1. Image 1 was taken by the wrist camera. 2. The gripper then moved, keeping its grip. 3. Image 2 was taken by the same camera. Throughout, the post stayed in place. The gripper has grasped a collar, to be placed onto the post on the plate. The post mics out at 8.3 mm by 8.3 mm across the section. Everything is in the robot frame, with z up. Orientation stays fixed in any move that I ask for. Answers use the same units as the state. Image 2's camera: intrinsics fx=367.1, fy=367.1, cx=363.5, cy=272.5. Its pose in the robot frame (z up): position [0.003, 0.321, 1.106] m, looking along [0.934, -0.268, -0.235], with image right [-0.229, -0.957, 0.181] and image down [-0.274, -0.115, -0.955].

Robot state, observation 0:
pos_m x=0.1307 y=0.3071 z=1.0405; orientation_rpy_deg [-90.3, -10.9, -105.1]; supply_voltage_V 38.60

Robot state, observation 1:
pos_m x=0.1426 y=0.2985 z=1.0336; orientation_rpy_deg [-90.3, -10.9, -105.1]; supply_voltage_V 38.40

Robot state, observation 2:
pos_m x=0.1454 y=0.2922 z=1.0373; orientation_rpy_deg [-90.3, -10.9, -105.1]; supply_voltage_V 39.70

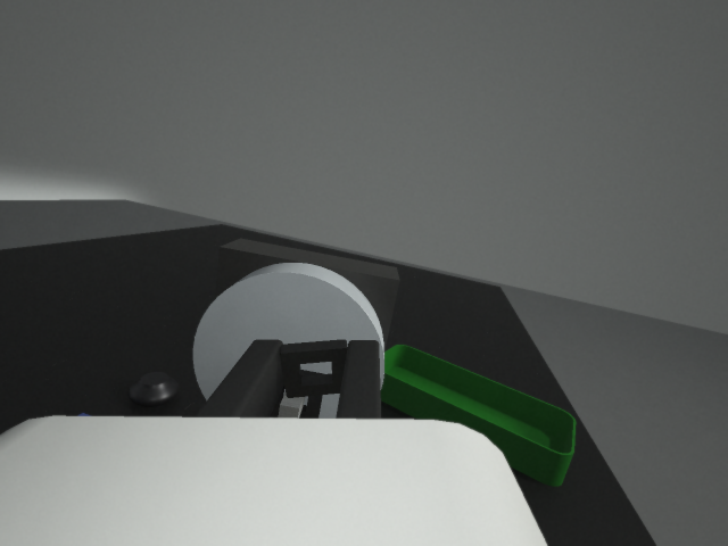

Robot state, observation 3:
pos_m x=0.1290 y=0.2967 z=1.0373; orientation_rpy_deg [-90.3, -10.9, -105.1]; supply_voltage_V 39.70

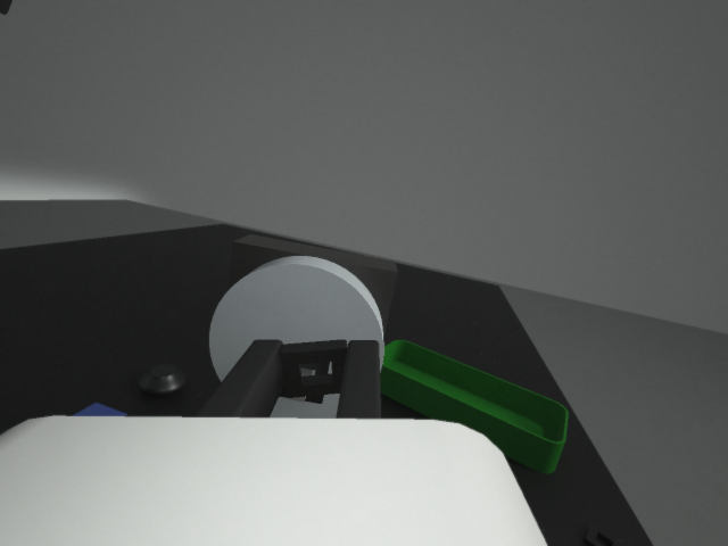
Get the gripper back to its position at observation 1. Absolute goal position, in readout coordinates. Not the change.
x=0.1426 y=0.2985 z=1.0336

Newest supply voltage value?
39.70 V

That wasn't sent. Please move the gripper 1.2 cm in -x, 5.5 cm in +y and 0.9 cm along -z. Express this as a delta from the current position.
x=-0.0120 y=0.0550 z=-0.0090
